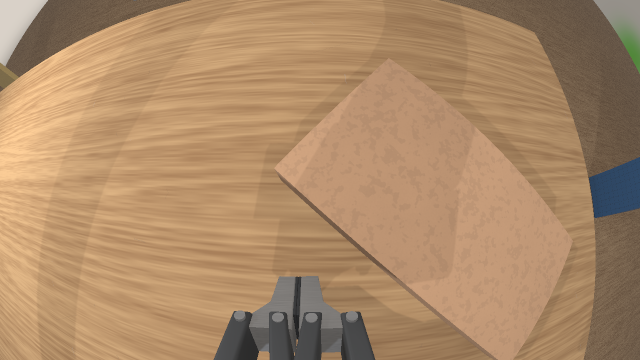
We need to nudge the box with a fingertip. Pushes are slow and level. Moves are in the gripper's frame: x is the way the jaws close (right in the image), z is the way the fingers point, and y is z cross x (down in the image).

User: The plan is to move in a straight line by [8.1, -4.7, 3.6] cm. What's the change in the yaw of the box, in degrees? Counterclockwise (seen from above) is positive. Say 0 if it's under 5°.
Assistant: -24

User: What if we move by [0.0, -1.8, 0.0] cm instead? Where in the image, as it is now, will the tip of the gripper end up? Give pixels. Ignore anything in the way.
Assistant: [297, 263]

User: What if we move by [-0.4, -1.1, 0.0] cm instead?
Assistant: [290, 274]

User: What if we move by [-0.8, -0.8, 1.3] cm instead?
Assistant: [283, 261]

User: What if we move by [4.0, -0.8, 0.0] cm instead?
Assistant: [383, 276]

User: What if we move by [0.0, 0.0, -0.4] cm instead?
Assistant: [299, 297]

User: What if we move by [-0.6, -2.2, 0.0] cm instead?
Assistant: [282, 257]
